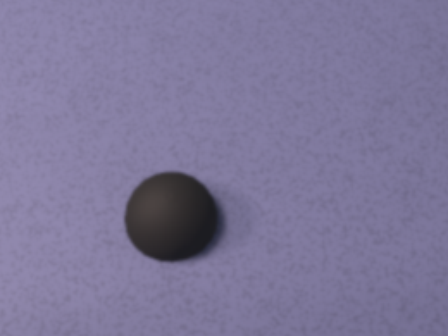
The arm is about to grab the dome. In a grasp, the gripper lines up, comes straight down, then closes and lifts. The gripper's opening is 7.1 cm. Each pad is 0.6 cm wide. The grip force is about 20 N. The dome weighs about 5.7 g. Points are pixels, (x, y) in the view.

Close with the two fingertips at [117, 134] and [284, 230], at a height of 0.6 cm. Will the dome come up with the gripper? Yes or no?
No
